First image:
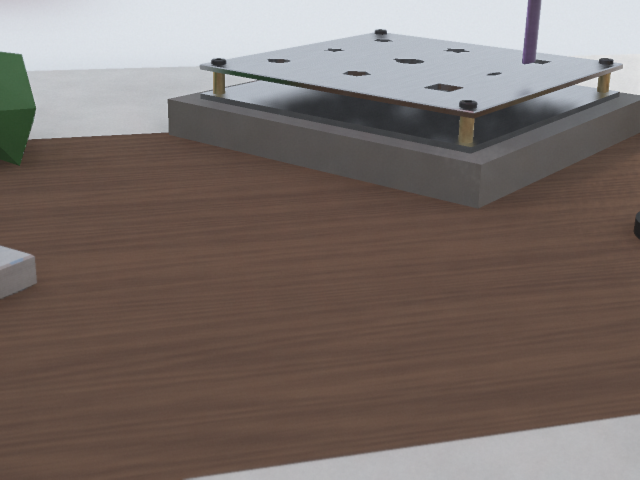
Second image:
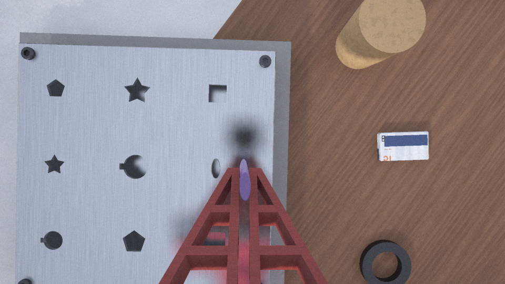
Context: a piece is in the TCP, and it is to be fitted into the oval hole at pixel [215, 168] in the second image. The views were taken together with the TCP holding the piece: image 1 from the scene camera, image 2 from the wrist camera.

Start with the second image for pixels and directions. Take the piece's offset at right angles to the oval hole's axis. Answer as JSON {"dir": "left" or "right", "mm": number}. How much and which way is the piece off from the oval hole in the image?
{"dir": "right", "mm": 14.2}
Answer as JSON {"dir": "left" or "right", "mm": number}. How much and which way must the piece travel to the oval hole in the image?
{"dir": "left", "mm": 14.2}
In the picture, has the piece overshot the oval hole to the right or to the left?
It has overshot to the right.
